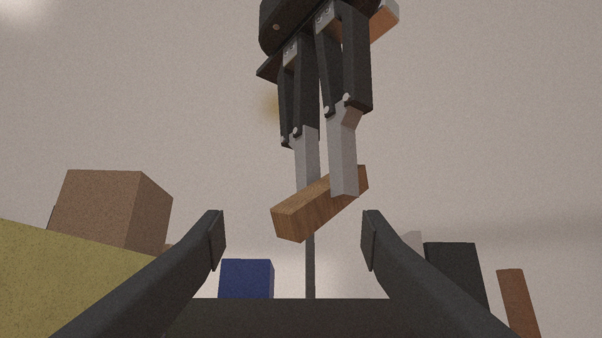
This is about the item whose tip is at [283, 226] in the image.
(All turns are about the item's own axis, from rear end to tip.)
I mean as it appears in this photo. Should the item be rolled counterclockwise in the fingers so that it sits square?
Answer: yes
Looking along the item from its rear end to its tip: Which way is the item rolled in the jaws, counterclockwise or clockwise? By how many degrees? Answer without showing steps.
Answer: 20.0 deg counterclockwise
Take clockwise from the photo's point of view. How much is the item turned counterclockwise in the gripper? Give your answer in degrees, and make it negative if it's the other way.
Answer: -20.0
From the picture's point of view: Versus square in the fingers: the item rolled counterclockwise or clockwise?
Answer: clockwise
